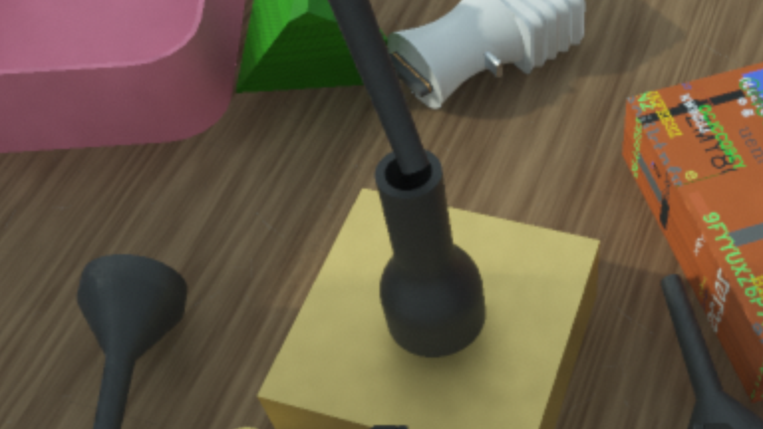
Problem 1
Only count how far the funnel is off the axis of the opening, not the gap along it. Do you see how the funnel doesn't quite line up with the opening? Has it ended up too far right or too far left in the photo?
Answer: It's ended up too far right.

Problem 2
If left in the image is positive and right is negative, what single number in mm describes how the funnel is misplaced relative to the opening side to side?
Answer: -2.2 mm

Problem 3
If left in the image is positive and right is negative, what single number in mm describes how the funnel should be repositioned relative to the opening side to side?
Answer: +2.2 mm

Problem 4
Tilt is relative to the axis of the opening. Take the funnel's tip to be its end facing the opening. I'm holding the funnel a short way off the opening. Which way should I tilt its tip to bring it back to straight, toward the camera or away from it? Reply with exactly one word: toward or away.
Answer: away

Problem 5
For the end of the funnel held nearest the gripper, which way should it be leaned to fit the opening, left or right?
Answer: right
